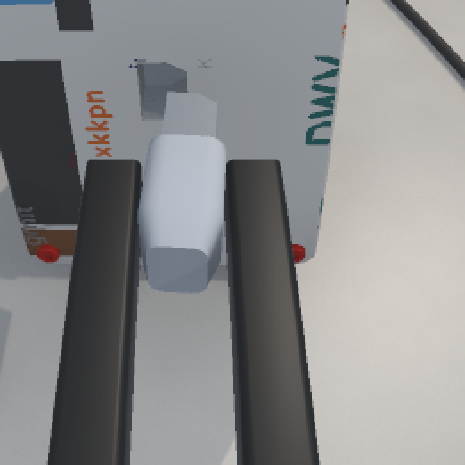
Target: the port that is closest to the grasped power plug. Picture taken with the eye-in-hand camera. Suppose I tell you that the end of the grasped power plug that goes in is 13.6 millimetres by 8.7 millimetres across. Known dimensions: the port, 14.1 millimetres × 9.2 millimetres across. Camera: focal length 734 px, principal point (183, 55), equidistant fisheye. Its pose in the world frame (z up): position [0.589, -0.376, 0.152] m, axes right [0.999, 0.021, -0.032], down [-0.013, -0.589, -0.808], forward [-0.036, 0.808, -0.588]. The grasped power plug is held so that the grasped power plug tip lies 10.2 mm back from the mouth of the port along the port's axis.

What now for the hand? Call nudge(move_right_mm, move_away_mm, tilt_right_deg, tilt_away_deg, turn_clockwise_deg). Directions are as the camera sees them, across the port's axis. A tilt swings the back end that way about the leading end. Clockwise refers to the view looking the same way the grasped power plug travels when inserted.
nudge(-5.6, 2.2, 3, -3, -2)
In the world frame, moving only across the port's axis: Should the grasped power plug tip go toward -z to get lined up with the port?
Yes
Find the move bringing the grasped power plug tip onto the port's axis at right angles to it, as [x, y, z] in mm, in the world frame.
[-5.7, 0.0, -1.8]
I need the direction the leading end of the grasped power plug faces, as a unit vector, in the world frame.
[0.06, 1.00, 0.05]
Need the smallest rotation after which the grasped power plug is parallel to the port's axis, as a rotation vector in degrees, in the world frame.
[-3, 0, 3]
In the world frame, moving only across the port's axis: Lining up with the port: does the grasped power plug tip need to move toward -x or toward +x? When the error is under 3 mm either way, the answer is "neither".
-x
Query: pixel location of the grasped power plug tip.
(192, 120)
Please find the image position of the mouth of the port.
(163, 92)
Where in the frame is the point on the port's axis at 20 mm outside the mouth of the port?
(158, 166)
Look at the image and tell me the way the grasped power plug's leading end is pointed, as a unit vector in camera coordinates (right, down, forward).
[0.08, -0.63, 0.78]
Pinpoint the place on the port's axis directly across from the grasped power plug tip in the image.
(160, 128)
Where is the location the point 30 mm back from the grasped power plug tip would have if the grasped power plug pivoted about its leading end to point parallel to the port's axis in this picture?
(190, 253)
